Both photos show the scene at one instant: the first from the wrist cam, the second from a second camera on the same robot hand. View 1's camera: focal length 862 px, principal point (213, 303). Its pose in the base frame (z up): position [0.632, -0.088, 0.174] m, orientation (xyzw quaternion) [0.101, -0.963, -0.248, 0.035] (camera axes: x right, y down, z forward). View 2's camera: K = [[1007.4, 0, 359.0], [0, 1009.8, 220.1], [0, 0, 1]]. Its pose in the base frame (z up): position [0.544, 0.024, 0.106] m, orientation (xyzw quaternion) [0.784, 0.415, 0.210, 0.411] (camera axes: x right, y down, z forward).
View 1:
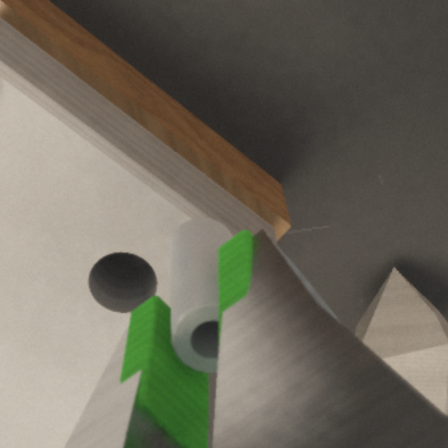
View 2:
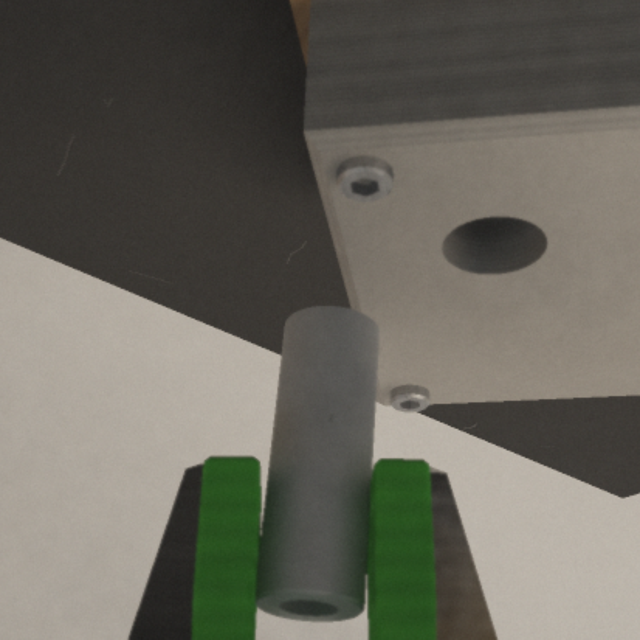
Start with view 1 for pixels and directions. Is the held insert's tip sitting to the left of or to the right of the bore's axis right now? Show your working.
Tip at (202, 248), bore at (122, 283)
Gap along the axis ≈ 11.3 mm
Pushed straight in, it lands at (201, 219)
Its miss has a component of 73.3 px to the right
Scale that way ≈ 5.94 px/mm
Offset = 73.3 / 5.94 = 12.3 mm
Answer: right

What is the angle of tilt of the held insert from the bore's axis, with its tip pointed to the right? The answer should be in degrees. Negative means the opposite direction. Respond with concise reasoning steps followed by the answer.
Tip at (202, 248)
20 mm back along its center line: (208, 308)
If it were straight, that would be at (203, 312)
The difference has a component of 5.3 px to the right
At about 7.47 px/mm, that's 5.3 / 7.47 = 0.7 mm
Its rear end leans asin(0.7 / 20) = 2° that way, so its tip points to the left
Answer: -2

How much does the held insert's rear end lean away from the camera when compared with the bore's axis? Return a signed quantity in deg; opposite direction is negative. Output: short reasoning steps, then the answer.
If it were straight, the held insert would be seen about 25° from end-on
It's seen about 24° from end-on
Its rear end leans 25 - 24 = 1° nearer to the camera, so its tip points further from the camera
Answer: -1

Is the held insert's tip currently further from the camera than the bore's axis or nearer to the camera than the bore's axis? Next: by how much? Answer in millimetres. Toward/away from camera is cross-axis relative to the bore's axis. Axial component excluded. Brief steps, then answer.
View 1: tip at (202, 248), bore at (122, 283)
View 2: tip at (332, 330), bore at (494, 246)
Let g be the gap along the axis, d the offset away from view 1's camera, and s the offset to the right in view 1
s ≈ 12.3 mm
In view 1 it looks -7.3 mm out along the axis: 0.47 g + 0.88 d - 0.08 s = -7.3
In view 2 it looks 7.6 mm out along the axis: 0.84 g - 0.29 d - 0.46 s = 7.6
Solving: g = 11.2 mm, d = -13.2 mm
Answer: 13.2 mm nearer
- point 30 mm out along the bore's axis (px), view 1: (107, 381)
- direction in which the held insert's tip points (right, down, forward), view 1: [-0.05, -0.46, 0.89]
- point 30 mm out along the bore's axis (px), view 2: (514, 507)
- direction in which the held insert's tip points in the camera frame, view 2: [0.06, -0.81, 0.58]
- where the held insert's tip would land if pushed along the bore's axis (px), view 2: (334, 241)
